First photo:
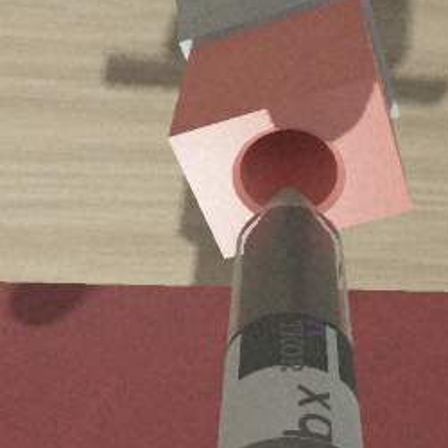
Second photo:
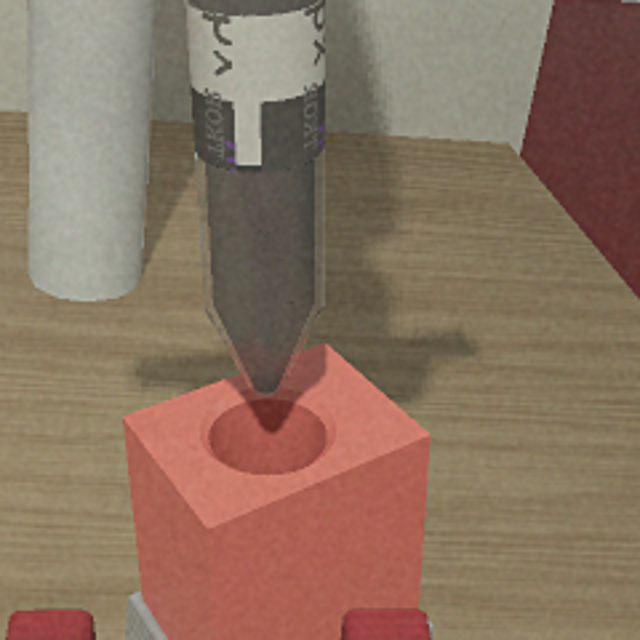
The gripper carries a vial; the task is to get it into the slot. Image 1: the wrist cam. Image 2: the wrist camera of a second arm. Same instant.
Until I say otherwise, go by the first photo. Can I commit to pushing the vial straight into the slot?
Yes. It's lined up and straight, so slide it straight in.

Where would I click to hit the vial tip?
(289, 197)

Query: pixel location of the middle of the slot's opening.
(288, 177)

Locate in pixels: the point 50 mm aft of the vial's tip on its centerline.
(289, 330)

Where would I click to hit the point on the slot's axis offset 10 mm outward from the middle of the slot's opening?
(288, 197)

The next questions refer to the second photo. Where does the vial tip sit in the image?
(266, 388)

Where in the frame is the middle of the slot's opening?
(267, 428)

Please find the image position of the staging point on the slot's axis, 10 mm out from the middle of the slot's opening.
(266, 392)

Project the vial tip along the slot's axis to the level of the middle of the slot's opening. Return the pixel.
(267, 427)

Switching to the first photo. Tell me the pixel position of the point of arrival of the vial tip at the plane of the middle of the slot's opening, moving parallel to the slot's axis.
(288, 175)
